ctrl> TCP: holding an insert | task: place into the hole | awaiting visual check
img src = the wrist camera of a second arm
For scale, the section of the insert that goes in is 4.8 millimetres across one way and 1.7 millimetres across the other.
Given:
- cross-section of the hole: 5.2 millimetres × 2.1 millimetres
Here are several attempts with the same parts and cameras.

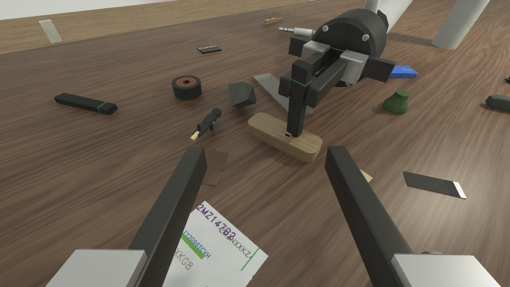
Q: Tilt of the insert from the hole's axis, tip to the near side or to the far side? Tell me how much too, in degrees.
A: 11 degrees to the far side

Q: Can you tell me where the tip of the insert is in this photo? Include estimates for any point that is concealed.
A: (293, 136)

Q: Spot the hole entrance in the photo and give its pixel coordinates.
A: (287, 135)

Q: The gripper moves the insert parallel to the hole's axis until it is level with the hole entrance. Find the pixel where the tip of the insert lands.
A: (293, 136)

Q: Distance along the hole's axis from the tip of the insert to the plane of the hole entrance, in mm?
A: 0 mm

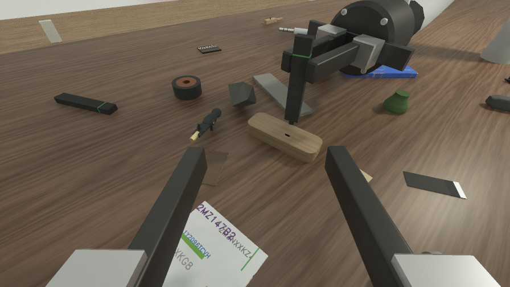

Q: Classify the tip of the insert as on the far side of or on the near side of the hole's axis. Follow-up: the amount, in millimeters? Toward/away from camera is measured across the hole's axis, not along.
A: 3 mm to the far side

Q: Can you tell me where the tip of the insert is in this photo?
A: (290, 124)

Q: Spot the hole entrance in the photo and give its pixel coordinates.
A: (287, 135)

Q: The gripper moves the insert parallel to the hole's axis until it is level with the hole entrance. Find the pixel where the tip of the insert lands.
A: (289, 133)

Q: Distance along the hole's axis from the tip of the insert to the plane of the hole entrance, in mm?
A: 10 mm

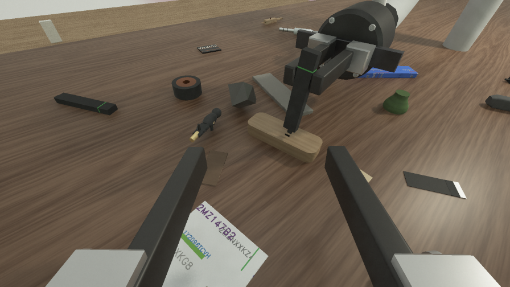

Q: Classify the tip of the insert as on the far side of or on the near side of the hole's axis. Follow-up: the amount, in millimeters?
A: 0 mm

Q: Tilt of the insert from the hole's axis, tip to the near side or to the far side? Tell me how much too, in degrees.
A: 1 degree to the far side

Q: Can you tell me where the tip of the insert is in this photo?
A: (289, 132)

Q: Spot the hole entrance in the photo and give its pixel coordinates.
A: (287, 135)

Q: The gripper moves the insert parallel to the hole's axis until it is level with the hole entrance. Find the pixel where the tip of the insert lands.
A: (288, 135)

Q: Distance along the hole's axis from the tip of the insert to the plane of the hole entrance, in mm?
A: 4 mm

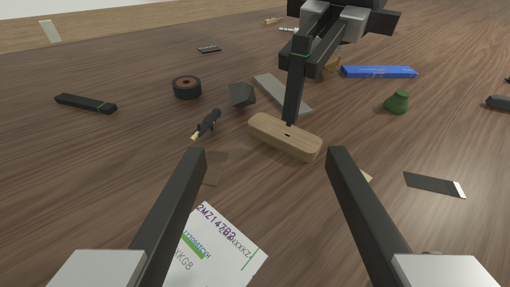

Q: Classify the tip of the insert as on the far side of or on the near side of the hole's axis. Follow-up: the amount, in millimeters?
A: 1 mm to the far side

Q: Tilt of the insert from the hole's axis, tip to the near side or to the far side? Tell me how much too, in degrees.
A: 5 degrees to the near side

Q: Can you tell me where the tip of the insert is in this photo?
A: (288, 125)

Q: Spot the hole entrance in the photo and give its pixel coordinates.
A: (287, 135)

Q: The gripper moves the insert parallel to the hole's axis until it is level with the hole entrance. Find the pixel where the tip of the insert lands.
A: (286, 134)

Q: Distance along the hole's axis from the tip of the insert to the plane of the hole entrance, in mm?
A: 10 mm

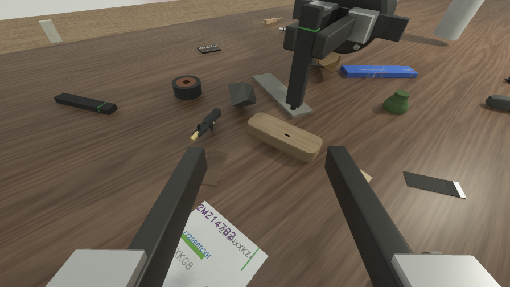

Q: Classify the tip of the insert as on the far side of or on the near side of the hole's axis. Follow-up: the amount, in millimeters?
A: 0 mm

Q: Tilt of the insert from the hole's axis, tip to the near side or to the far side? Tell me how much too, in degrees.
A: 0 degrees

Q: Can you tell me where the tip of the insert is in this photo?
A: (292, 109)

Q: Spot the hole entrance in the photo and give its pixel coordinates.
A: (287, 135)

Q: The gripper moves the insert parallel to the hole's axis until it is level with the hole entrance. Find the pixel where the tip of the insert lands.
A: (287, 135)

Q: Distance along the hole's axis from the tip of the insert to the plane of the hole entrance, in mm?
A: 27 mm

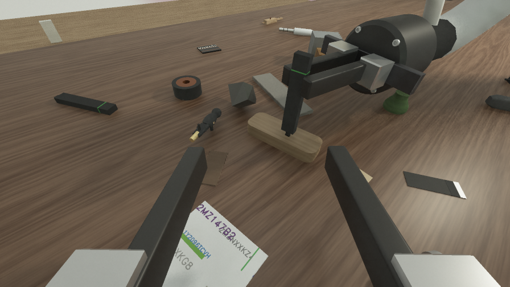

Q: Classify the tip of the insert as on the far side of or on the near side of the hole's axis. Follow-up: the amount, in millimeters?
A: 0 mm

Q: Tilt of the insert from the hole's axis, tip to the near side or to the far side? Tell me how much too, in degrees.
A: 0 degrees

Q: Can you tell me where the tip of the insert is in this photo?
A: (287, 134)

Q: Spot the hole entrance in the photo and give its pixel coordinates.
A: (287, 135)

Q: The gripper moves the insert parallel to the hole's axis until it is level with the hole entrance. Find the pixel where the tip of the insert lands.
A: (287, 135)

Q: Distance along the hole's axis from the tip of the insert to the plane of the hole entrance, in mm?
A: 0 mm
